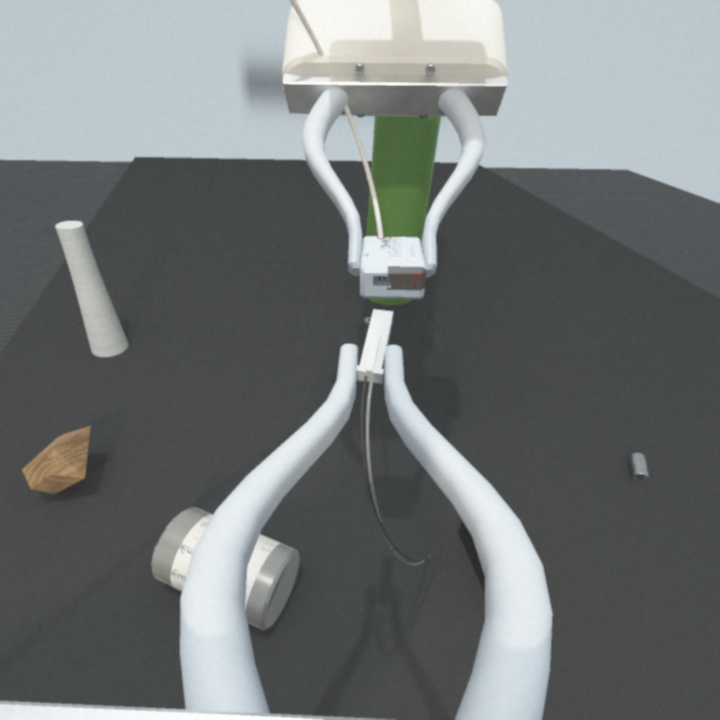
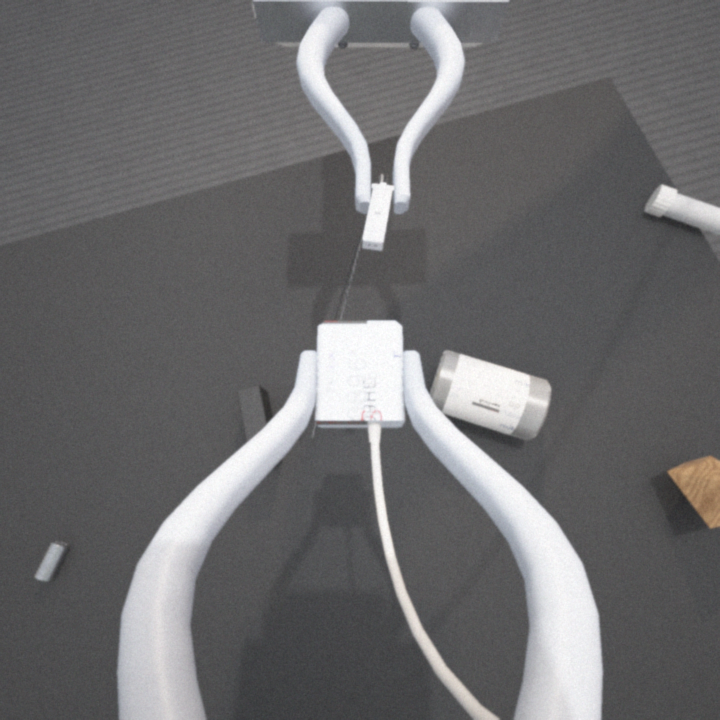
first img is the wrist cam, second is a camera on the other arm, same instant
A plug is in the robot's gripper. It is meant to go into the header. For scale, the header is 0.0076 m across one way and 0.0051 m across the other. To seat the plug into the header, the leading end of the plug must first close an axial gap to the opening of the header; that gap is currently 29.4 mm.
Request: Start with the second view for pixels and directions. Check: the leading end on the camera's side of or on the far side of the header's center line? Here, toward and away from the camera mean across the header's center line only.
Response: camera's side

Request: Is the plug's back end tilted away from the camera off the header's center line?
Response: yes

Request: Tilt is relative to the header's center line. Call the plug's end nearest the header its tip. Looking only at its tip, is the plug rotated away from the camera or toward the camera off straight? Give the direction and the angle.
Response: Toward the camera, 12°

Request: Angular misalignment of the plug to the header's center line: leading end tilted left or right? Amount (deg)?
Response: 8° left

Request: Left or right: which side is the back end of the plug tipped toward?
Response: Right
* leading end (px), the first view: (383, 314)
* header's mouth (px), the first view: (382, 281)
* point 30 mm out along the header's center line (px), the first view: (382, 320)
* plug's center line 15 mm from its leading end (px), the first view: (376, 344)
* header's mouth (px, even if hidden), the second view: (373, 325)
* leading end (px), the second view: (372, 245)
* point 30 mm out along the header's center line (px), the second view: (372, 247)
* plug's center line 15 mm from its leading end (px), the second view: (378, 215)
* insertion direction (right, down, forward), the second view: [0.00, 0.95, -0.30]
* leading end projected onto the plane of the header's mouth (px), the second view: (373, 322)
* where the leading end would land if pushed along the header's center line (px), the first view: (382, 276)
